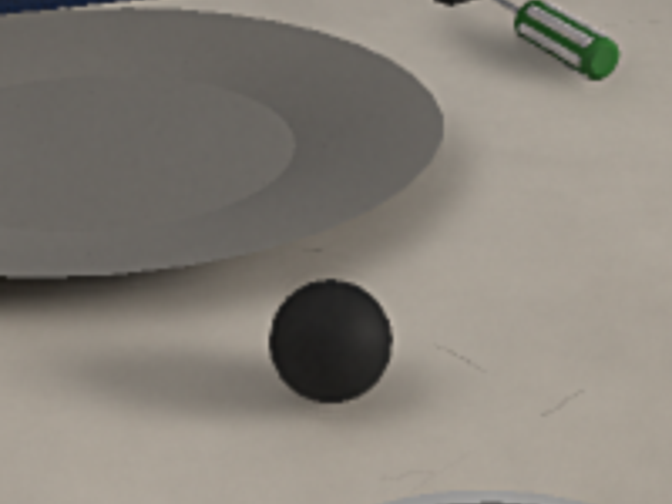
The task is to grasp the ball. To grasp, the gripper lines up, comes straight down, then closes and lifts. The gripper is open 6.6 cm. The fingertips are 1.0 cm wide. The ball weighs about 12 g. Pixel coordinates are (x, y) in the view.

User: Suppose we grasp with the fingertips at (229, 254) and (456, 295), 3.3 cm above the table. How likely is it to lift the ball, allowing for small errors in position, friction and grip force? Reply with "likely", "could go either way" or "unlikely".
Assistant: unlikely
